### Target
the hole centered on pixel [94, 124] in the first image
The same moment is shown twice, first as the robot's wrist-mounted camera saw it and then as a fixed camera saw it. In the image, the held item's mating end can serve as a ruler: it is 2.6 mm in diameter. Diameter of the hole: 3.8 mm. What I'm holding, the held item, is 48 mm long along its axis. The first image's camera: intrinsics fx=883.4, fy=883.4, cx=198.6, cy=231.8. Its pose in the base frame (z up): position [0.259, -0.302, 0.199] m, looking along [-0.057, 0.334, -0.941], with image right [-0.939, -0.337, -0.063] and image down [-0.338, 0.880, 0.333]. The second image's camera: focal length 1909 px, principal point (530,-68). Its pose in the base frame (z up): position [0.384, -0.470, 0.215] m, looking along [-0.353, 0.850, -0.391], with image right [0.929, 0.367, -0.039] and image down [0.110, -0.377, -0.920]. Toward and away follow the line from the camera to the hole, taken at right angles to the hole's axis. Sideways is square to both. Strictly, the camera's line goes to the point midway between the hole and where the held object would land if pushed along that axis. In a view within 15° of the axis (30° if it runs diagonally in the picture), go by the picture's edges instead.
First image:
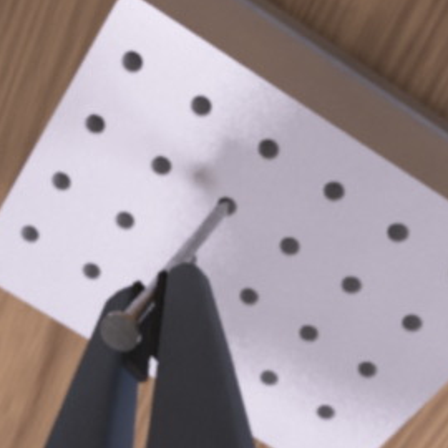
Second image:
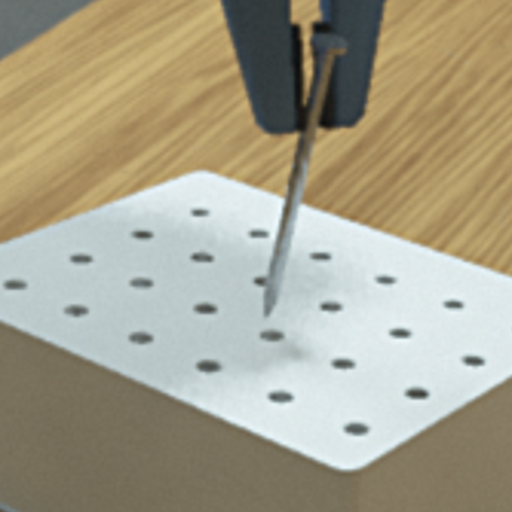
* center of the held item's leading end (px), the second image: (265,318)

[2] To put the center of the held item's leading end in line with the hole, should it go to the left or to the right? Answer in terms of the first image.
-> left

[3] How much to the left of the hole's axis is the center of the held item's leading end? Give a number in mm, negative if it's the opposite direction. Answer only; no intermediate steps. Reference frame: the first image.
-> -28.2
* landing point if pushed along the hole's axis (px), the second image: (264,342)
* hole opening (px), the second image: (417,392)
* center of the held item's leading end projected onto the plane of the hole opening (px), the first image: (230,193)

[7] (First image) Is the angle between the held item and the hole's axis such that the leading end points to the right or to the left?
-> right

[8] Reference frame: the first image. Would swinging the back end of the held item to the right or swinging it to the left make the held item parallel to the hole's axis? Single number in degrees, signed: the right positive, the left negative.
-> 11
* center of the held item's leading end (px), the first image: (227,203)
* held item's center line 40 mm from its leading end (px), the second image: (317,91)
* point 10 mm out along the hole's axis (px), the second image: (421,331)
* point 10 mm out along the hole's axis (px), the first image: (79,145)
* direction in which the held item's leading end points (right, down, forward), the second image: [-0.24, 0.92, 0.31]
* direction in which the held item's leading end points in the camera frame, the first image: [0.33, -0.39, 0.86]
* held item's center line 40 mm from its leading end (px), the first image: (142,304)
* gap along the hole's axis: 4.0 mm
